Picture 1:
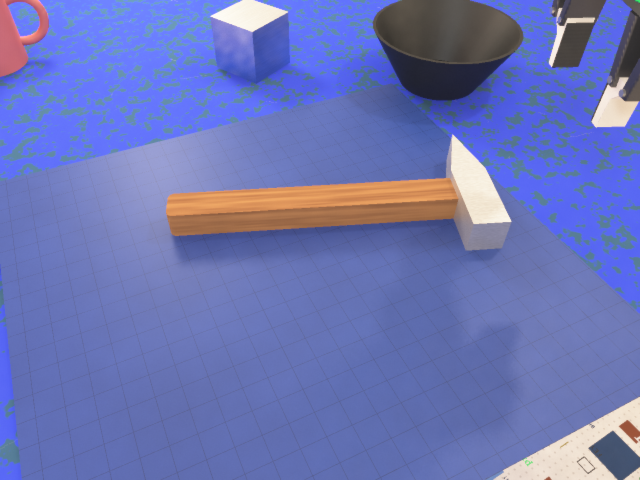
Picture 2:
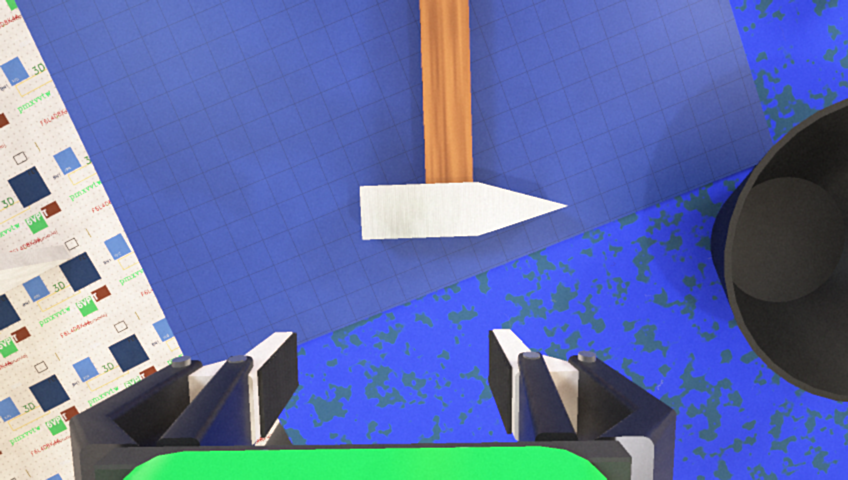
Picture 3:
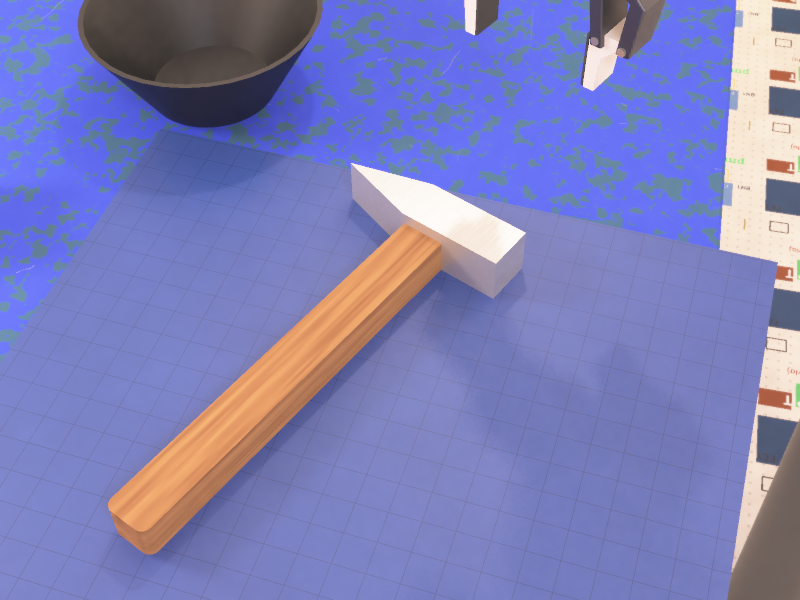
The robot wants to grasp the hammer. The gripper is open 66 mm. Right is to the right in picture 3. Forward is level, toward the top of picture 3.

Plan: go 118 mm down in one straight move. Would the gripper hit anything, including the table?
No
